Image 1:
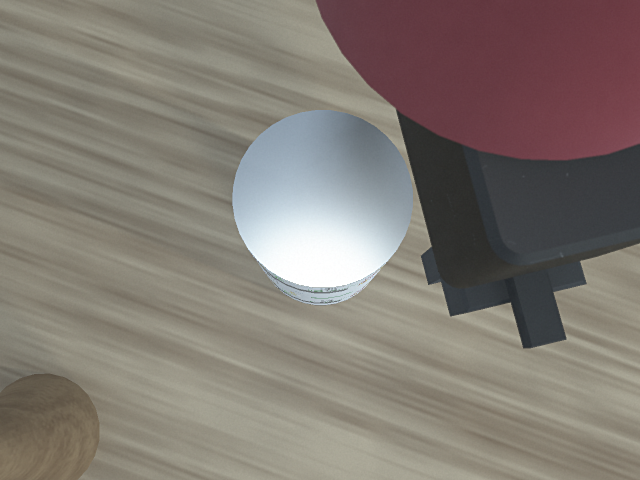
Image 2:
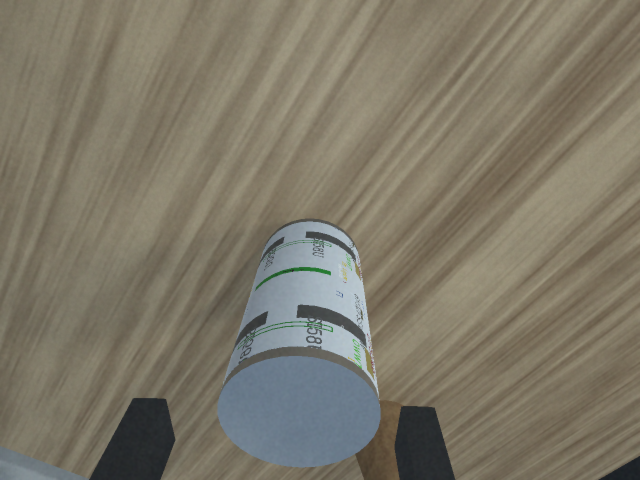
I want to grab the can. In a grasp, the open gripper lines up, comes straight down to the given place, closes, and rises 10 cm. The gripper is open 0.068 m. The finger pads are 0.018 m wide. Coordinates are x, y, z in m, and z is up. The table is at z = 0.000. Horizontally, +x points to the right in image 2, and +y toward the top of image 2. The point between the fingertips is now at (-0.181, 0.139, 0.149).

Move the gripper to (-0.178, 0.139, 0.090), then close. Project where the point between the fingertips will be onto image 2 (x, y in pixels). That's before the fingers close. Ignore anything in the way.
(304, 300)

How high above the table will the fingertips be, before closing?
0.090 m

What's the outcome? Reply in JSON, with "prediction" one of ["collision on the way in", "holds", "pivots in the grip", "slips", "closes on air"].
{"prediction": "slips"}
